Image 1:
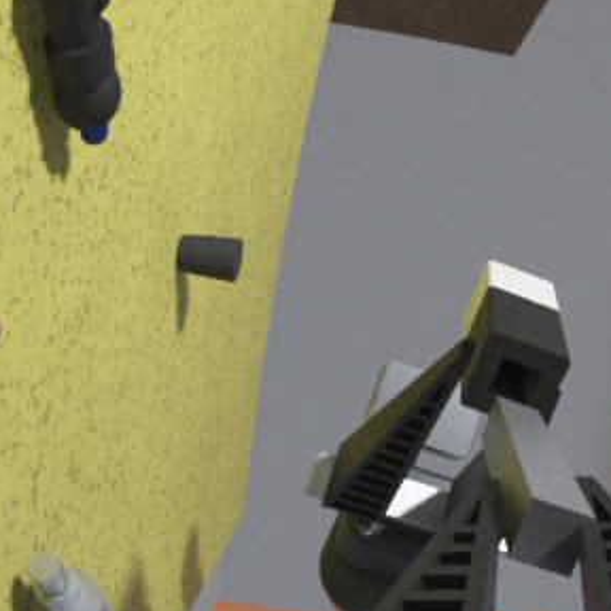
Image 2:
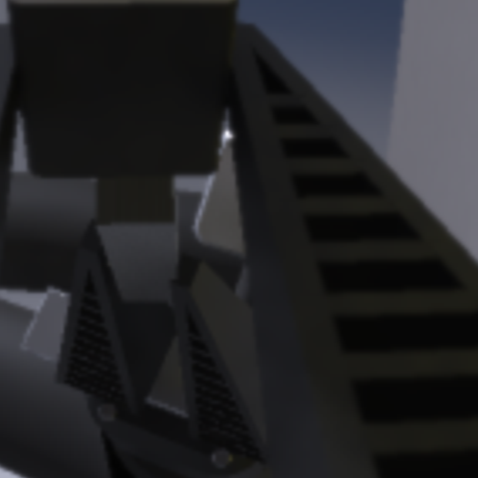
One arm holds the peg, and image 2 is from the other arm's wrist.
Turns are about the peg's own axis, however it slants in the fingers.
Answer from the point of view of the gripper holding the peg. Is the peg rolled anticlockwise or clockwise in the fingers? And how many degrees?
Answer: 23° clockwise

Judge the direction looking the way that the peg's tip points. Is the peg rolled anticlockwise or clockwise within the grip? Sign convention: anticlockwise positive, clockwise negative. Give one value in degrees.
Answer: -23

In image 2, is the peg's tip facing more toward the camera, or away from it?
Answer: toward
